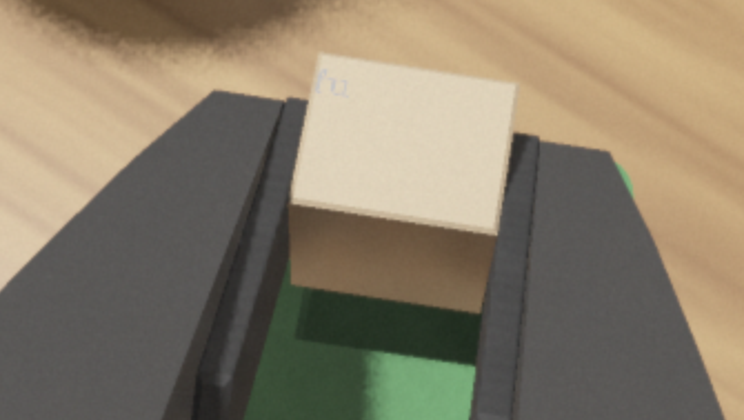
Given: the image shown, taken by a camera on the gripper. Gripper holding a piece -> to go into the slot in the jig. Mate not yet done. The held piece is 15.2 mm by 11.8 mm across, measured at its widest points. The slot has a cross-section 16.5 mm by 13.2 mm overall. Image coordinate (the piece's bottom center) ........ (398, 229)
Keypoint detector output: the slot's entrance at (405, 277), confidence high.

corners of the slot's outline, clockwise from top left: (323, 188), (513, 217), (491, 369), (293, 339)
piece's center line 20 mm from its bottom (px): (406, 141)
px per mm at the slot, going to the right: 11.8
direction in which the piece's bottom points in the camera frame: [-0.11, 0.50, 0.86]
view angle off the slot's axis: 17°
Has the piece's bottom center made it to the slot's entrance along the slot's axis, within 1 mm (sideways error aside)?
no
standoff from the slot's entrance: 9.2 mm
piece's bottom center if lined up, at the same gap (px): (409, 243)
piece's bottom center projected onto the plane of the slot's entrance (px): (394, 263)
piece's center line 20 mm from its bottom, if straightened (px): (406, 141)
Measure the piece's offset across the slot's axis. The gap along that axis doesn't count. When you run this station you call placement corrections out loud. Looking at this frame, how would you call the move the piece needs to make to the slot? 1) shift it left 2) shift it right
2
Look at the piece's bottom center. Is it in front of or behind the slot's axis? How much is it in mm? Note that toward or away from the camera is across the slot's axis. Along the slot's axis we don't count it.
behind, 1.1 mm
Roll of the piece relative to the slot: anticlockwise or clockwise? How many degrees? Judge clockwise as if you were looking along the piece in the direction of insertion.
0°
